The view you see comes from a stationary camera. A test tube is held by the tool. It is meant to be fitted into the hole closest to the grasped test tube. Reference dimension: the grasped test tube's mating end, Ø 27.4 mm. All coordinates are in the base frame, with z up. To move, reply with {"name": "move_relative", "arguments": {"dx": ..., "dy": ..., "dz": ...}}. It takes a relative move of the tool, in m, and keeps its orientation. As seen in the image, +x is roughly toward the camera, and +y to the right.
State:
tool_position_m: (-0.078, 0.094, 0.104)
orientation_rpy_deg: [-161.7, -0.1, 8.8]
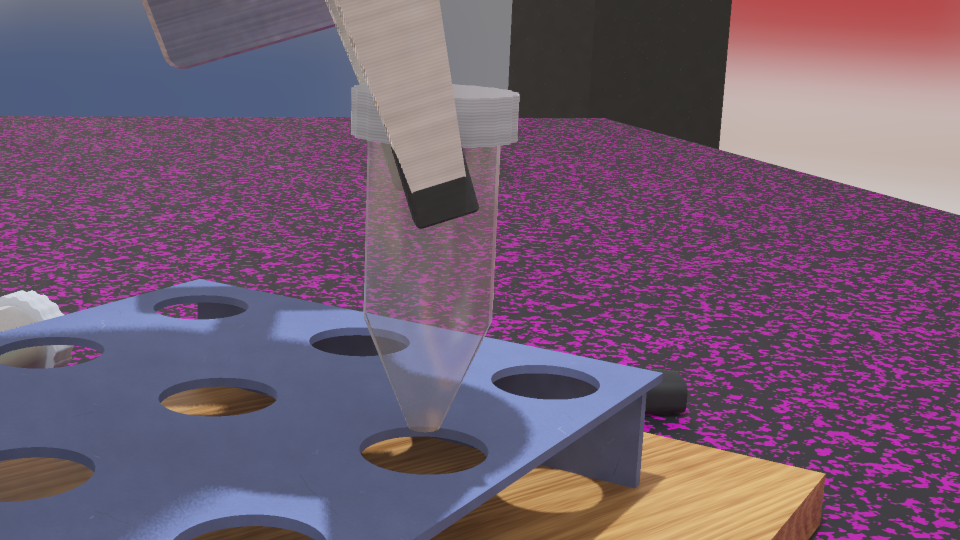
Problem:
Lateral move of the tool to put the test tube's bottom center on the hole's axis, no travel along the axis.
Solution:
{"name": "move_relative", "arguments": {"dx": 0.000, "dy": 0.000, "dz": 0.000}}
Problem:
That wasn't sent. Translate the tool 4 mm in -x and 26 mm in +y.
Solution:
{"name": "move_relative", "arguments": {"dx": -0.004, "dy": 0.026, "dz": 0.000}}
